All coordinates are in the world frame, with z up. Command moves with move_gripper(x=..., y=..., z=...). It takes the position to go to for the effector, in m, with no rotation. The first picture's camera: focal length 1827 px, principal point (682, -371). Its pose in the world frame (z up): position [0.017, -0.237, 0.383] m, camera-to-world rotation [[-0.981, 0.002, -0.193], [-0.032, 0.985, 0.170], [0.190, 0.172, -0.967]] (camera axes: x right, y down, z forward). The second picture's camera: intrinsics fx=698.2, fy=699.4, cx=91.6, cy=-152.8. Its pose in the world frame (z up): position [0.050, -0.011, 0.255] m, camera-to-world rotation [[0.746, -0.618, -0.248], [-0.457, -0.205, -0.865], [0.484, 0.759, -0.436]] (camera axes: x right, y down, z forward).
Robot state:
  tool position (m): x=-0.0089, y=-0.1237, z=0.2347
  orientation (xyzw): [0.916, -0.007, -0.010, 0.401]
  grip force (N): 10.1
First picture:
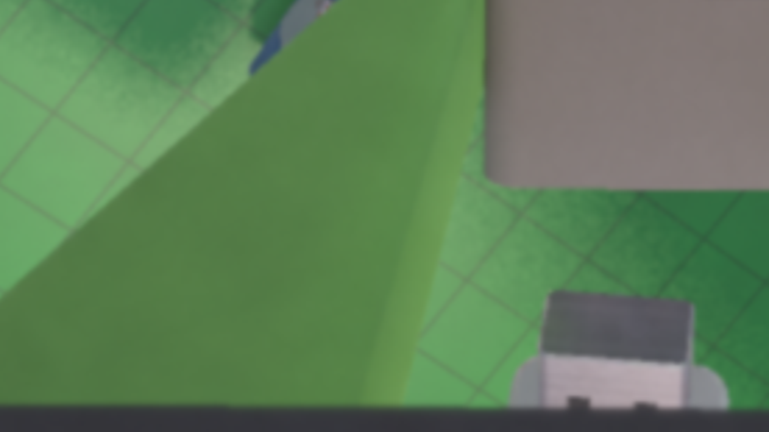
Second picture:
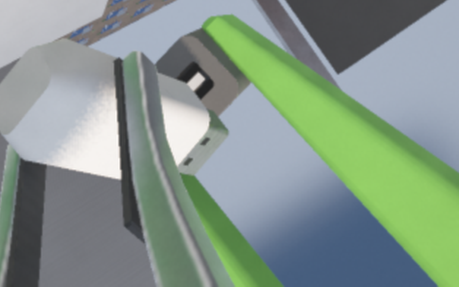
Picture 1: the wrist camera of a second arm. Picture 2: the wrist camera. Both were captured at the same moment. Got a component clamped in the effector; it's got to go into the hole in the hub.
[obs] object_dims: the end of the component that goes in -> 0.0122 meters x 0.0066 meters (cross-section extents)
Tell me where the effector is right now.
x=-0.0089, y=-0.1237, z=0.2347

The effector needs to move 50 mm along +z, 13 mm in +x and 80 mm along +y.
move_gripper(x=0.0041, y=-0.0437, z=0.2847)
